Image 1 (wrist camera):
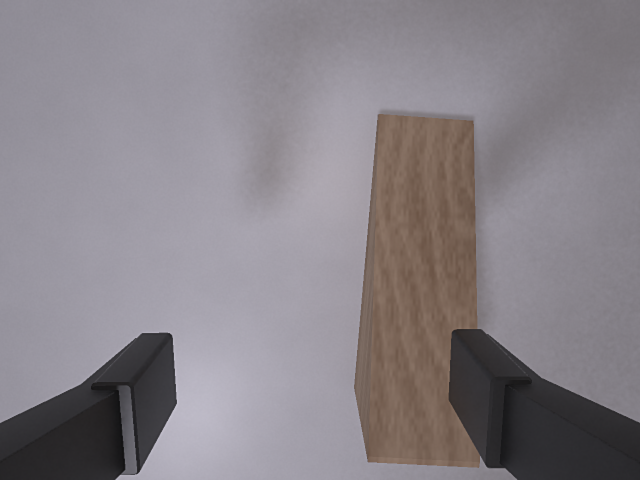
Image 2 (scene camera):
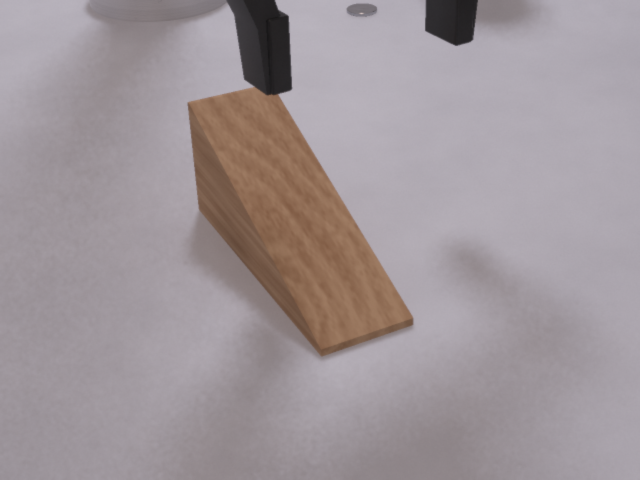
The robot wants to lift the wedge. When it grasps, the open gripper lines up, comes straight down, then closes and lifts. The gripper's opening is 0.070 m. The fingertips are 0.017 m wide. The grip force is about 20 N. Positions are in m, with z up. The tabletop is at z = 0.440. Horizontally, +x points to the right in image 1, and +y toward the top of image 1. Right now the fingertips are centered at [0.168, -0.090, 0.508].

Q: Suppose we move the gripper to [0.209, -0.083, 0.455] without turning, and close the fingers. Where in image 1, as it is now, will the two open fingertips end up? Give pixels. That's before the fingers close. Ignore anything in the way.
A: [327, 284] and [518, 282]

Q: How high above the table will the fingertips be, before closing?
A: 0.015 m

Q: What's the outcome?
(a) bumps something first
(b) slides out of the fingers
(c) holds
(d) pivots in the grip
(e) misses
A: c

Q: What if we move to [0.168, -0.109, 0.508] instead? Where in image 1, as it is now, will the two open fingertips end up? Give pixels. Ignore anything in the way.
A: [179, 437] and [445, 433]

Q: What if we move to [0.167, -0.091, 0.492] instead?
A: [188, 347] and [430, 344]

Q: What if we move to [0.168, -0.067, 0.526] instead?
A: [145, 305] and [479, 301]

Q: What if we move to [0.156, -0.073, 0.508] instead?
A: [122, 306] and [404, 303]

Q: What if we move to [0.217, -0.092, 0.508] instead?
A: [365, 375] and [635, 371]

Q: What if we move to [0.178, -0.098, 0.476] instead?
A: [236, 347] and [451, 344]

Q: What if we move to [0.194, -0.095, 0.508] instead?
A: [278, 384] and [548, 381]
